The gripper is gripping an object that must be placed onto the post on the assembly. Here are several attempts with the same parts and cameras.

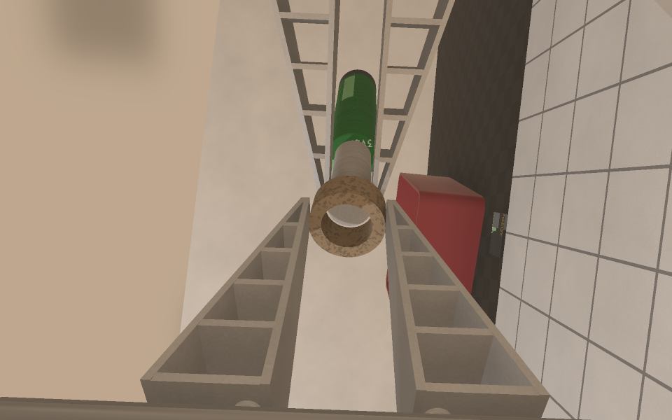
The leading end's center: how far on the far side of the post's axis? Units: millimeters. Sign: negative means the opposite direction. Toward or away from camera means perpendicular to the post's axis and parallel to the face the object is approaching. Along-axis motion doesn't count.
-3.5
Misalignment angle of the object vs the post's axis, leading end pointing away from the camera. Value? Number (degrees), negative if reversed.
-0.1
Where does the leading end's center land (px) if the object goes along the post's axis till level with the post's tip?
(349, 200)

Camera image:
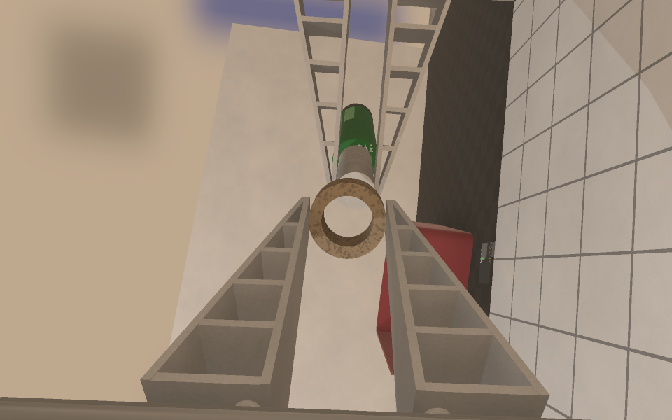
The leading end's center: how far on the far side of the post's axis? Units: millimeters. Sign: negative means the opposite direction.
-0.9
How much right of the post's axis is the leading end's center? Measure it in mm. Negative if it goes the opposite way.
-2.5
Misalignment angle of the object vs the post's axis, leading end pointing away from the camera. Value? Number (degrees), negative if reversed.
10.3
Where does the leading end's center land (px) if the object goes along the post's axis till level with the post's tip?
(349, 188)

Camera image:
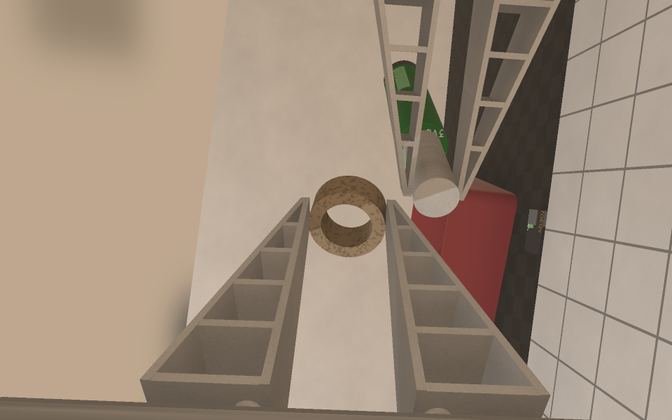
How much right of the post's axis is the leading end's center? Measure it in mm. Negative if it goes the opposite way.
-32.5
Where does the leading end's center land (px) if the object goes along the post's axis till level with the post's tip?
(349, 204)
